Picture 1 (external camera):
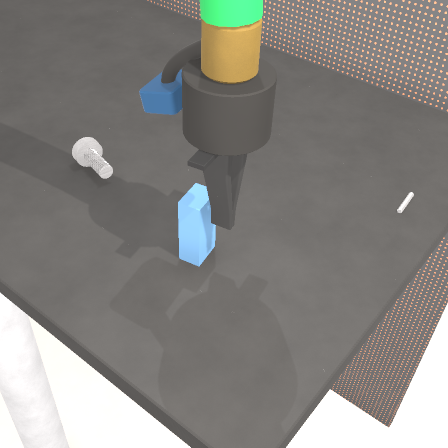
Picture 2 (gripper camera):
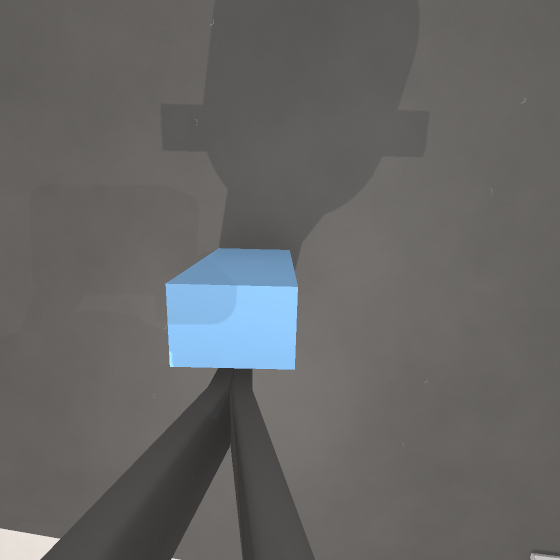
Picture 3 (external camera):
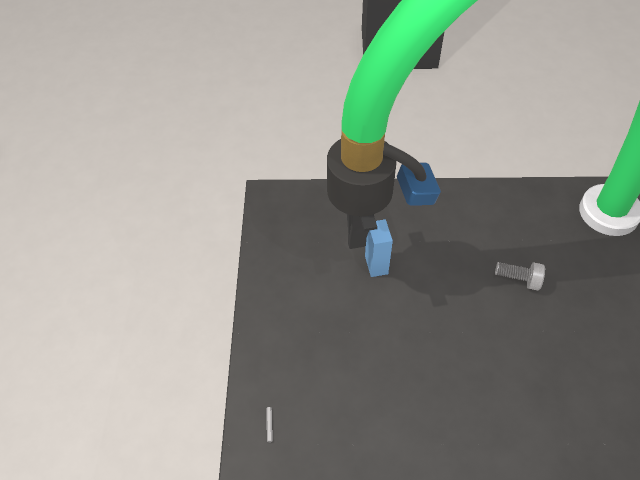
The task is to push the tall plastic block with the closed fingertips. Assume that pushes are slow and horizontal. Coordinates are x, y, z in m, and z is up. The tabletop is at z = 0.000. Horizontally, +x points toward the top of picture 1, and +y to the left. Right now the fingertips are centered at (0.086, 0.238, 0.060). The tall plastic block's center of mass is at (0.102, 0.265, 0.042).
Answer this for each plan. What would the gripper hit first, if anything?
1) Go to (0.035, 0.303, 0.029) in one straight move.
The tall plastic block
